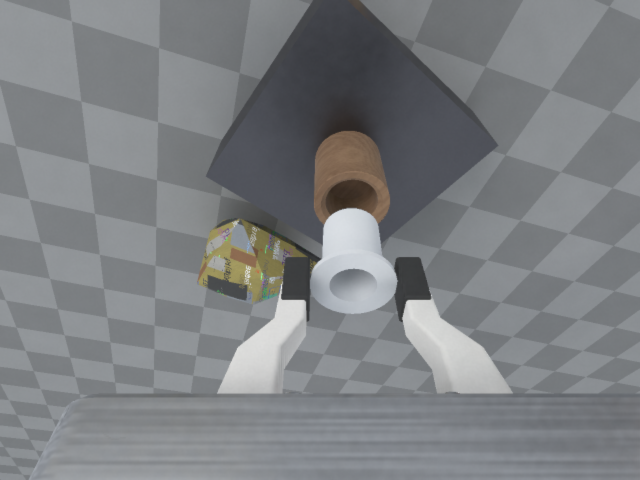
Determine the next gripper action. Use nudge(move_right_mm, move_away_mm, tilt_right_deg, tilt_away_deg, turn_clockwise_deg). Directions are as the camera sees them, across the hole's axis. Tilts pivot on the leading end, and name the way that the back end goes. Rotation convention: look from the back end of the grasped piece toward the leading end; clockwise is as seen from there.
nudge(1.5, 0.9, 2, 1, 0)
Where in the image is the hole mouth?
[351, 204]
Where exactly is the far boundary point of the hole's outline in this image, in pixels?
[353, 225]
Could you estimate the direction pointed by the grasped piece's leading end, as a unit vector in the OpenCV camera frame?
[0.03, -0.65, 0.76]
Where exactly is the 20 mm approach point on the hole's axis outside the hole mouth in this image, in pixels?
[354, 233]
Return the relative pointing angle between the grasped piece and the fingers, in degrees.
2
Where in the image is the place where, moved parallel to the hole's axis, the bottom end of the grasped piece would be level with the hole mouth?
[348, 203]
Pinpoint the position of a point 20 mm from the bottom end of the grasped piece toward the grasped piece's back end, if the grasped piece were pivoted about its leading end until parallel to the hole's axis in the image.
[353, 265]
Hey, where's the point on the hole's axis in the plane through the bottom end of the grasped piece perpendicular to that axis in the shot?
[354, 232]
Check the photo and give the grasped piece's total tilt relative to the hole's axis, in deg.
2
